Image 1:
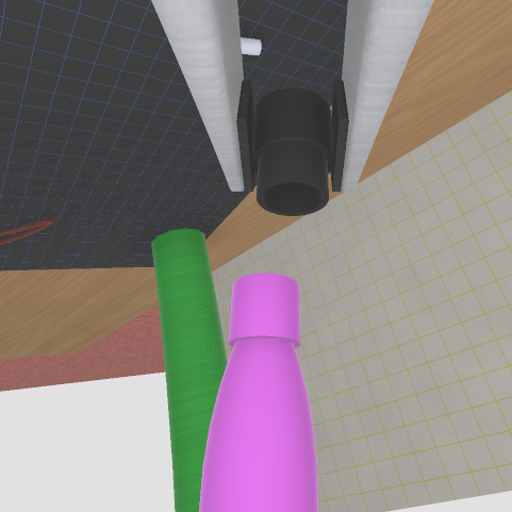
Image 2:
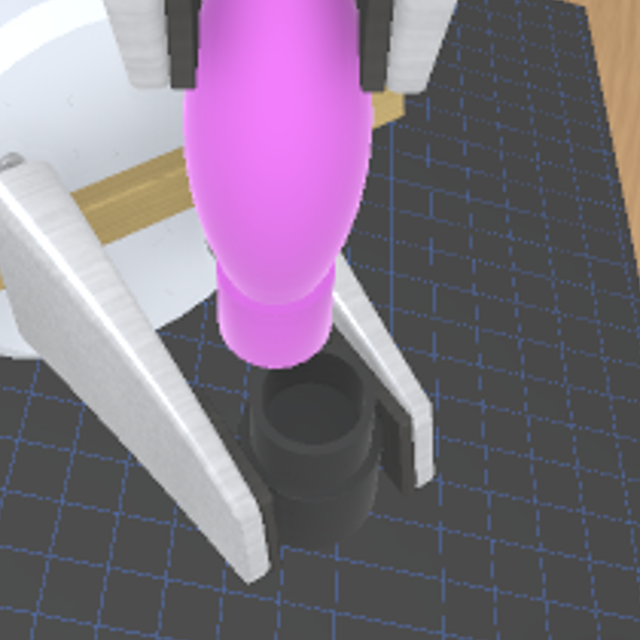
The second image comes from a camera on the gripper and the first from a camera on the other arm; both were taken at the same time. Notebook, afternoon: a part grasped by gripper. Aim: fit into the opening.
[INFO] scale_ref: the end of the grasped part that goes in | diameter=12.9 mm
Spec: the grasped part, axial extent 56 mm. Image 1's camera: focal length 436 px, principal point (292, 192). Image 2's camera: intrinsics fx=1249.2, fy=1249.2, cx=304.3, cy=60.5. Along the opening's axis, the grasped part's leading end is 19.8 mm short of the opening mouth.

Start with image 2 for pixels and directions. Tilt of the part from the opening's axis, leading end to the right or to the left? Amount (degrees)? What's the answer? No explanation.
0.0 deg

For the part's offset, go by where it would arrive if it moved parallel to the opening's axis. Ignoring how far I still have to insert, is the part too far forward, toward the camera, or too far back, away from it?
It's too far forward.

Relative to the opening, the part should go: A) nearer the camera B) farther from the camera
B

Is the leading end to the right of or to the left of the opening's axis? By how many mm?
Left, 4.8 mm

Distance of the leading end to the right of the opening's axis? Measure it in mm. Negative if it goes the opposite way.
-4.8

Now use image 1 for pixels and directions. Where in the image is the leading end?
(266, 284)

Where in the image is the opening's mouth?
(292, 198)

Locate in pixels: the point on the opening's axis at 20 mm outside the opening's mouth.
(292, 287)

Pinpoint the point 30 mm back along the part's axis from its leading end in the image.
(260, 468)

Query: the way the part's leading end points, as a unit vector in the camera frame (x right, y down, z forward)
[0.00, -0.86, 0.52]

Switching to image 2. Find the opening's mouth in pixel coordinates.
(312, 396)

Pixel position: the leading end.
(275, 320)

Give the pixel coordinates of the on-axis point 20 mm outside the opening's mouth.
(318, 307)

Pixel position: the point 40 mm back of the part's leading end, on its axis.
(278, 78)

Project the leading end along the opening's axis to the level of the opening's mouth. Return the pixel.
(274, 408)

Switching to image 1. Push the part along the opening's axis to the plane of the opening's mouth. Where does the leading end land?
(269, 196)

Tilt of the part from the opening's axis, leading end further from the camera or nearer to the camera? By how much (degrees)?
0.0 deg
